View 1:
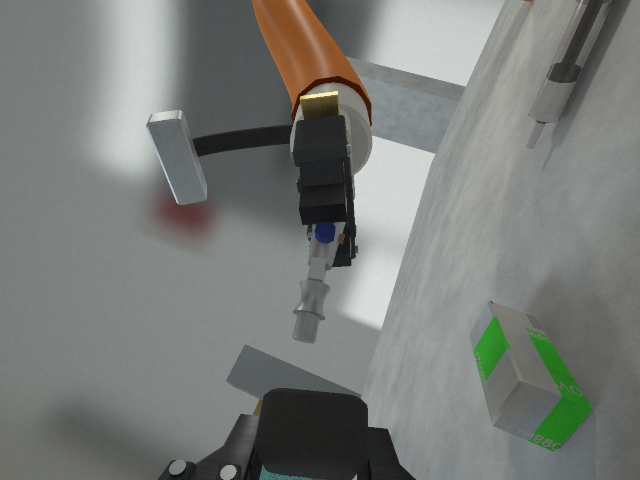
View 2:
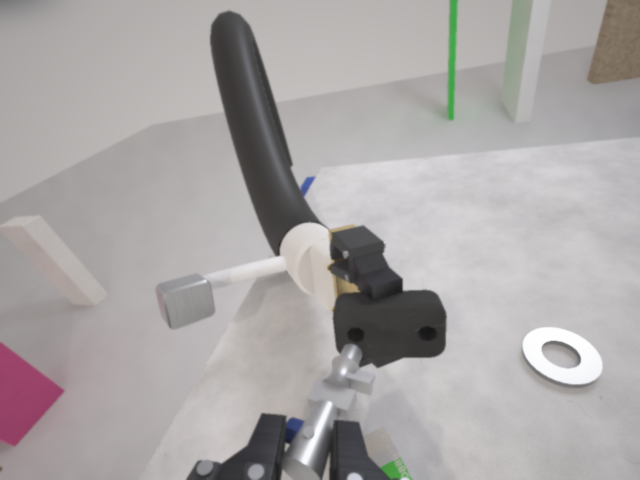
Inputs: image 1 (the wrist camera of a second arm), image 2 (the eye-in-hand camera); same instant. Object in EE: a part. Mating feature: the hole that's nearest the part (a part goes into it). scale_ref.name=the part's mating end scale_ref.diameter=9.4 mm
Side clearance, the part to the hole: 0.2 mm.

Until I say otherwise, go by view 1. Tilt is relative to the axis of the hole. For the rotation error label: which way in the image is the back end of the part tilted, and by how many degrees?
Right, 5.7°

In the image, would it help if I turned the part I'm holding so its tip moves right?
Yes

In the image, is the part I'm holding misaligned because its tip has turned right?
No

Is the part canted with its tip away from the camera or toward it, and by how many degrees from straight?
Tip away from the camera, 17.4°

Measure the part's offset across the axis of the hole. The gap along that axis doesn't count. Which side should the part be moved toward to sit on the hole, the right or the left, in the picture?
right

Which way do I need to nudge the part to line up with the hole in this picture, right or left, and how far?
Right, 7.1 mm
